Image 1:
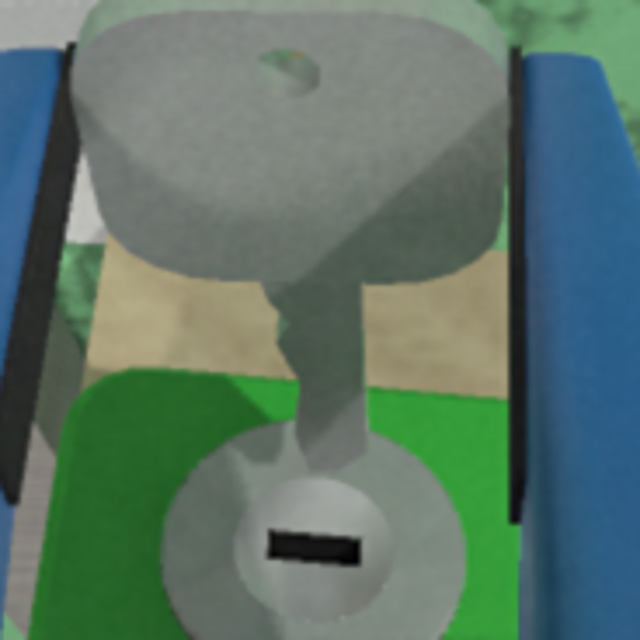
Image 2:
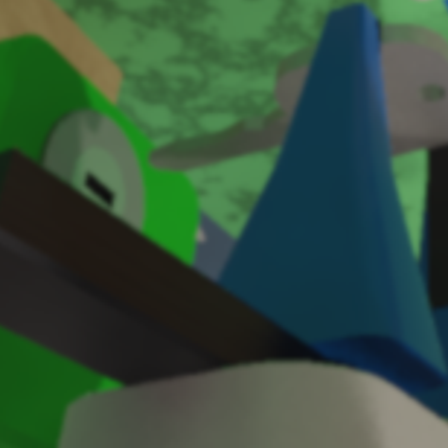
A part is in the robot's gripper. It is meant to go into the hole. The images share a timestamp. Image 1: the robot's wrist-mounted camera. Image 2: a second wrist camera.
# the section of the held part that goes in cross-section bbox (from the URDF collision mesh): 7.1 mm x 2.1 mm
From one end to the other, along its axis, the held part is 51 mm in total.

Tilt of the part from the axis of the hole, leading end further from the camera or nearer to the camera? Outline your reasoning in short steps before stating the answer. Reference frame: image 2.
Leading end at [152, 159]
30 mm back along its center line: [327, 112]
If it were straight, that would be at [336, 124]
The difference has a component of 6.2 px nearer to the camera
At about 2.49 px/mm, that's 6.2 / 2.49 = 2.5 mm
Its tail end leans asin(2.5 / 30) = 5° that way, so its leading end points further from the camera
Final answer: Further
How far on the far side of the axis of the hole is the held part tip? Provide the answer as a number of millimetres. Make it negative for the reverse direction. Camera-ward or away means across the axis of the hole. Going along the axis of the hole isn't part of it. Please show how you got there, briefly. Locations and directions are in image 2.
Image 2: leading end at [152, 159], hole at [99, 189]
Image 1: leading end at [322, 459], hole at [314, 548]
Let g be the gap along the axis, d the offset away from image 2's camera, and s the offset downward in image 2
s ≈ -3.0 mm
In image 2 it looks 8.2 mm out along the axis: 0.83 g + 0.56 d + 0.01 s = 8.2
In image 1 it looks -0.3 mm across the axis (right is positive): 0.79 d + 0.62 s = -0.3
Solving: g = 8.6 mm, d = 2.0 mm
Final answer: 2.0
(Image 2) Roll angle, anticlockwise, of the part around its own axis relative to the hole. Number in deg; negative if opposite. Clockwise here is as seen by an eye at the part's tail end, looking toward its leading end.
1
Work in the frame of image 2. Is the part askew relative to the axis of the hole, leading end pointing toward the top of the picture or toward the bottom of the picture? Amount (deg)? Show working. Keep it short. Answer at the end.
Leading end at [152, 159]
30 mm back along its center line: [327, 112]
If it were straight, that would be at [336, 124]
The difference has a component of 13.5 px toward the top of the picture
At about 7.08 px/mm, that's 13.5 / 7.08 = 1.9 mm
Its tail end leans asin(1.9 / 30) = 4° that way, so its leading end points toward the bottom of the picture
Final answer: 4° down
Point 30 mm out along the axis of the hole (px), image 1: [340, 350]
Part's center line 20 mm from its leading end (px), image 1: [310, 314]
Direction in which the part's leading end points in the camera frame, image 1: [0.08, 0.57, 0.82]
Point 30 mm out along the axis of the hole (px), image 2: [280, 156]
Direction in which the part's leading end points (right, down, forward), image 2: [-0.90, 0.26, 0.34]
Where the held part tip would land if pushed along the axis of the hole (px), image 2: [104, 169]
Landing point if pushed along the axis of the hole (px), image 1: [316, 509]
